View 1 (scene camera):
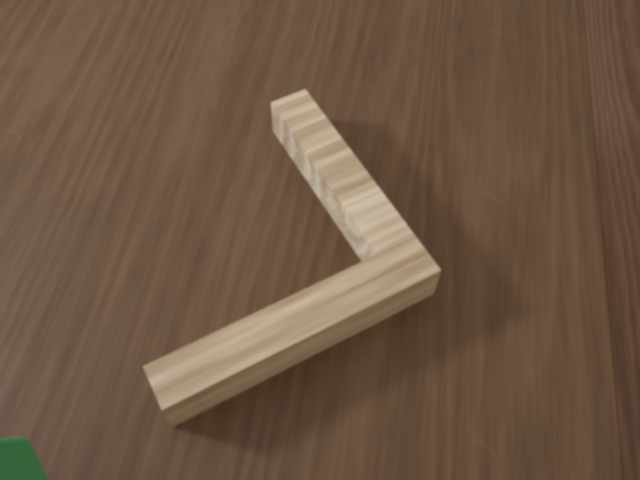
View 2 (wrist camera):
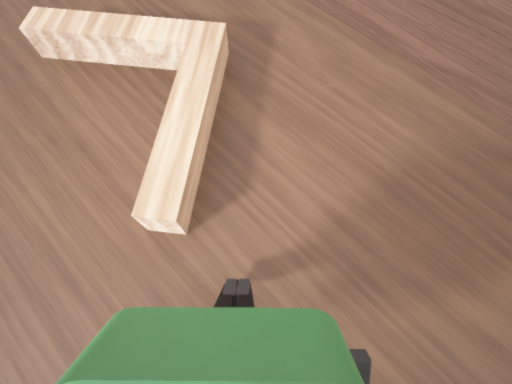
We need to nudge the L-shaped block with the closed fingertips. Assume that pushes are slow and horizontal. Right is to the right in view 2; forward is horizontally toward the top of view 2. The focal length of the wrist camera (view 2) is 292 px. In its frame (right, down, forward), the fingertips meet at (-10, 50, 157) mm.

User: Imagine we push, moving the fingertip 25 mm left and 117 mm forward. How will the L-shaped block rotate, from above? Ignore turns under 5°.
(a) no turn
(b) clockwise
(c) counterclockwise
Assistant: a
